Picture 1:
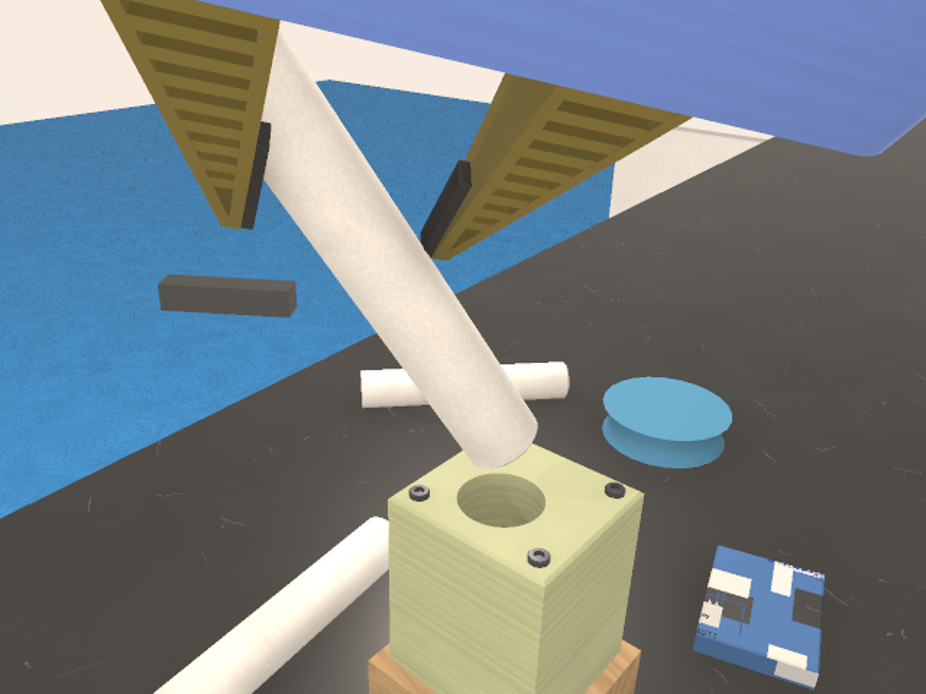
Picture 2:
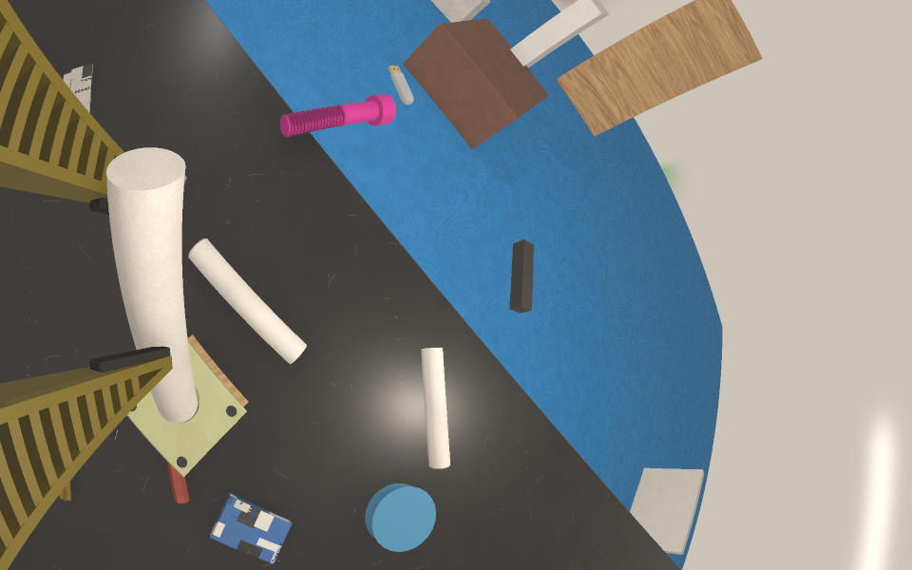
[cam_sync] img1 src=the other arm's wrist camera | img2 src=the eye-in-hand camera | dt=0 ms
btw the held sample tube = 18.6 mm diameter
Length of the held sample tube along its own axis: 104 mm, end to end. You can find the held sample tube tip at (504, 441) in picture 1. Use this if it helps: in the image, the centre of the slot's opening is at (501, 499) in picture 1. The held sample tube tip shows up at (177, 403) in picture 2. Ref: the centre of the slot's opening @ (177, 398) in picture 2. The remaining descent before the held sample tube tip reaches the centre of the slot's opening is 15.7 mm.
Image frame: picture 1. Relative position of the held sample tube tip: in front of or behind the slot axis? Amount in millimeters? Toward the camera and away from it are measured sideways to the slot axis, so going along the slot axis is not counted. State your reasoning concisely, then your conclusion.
Tip at (504, 441), slot at (501, 499)
Gap along the axis ≈ 15.7 mm
Pushed straight in, it lands at (501, 494)
Its miss has a component of 4.2 px away from the viewer
Scale that way ≈ 2.42 px/mm
Offset = 4.2 / 2.42 = 1.7 mm
Final answer: 1.7 mm behind
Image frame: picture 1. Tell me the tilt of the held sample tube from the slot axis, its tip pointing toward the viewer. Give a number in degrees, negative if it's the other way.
-10
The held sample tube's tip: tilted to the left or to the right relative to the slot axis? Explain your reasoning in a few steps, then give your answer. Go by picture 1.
Tip at (504, 441)
50 mm back along its center line: (394, 283)
If it were straight, that would be at (516, 244)
The difference has a component of 118.4 px to the left
At about 4.68 px/mm, that's 118.4 / 4.68 = 25.3 mm
Its tail end leans asin(25.3 / 50) = 30° that way, so its tip points to the right
Final answer: right
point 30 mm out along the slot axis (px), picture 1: (507, 393)
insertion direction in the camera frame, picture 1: [-0.03, 0.90, 0.44]
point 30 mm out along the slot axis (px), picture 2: (169, 405)
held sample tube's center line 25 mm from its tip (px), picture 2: (168, 371)
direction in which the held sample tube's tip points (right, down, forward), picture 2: [-0.47, 0.69, 0.55]
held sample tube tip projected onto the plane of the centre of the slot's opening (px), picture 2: (180, 400)
